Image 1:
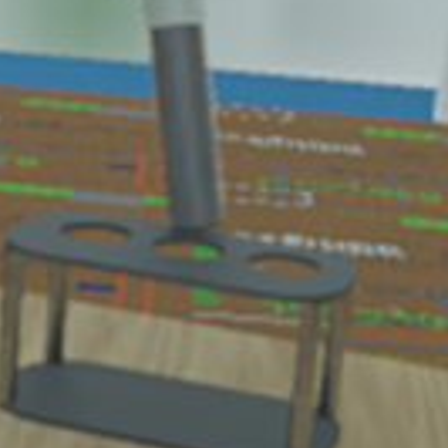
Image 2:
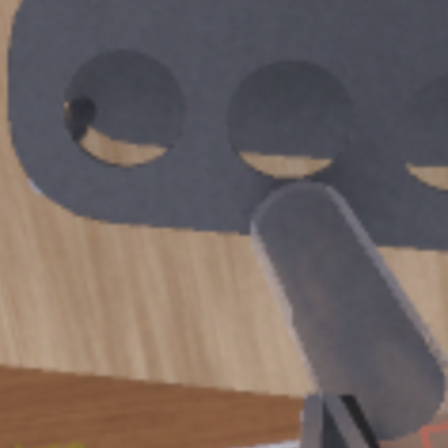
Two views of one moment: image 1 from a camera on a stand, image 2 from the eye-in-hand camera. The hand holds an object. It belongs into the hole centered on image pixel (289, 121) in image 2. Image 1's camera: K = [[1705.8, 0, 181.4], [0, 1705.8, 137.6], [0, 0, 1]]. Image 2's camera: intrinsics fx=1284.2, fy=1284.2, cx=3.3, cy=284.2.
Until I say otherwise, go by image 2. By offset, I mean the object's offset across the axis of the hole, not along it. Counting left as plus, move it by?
1.4 mm
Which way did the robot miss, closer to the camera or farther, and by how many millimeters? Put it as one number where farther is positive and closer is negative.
+14.9 mm
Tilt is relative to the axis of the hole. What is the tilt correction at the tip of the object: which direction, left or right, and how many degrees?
Right, 11°
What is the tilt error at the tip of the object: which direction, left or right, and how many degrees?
Left, 11°
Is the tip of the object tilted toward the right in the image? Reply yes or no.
no
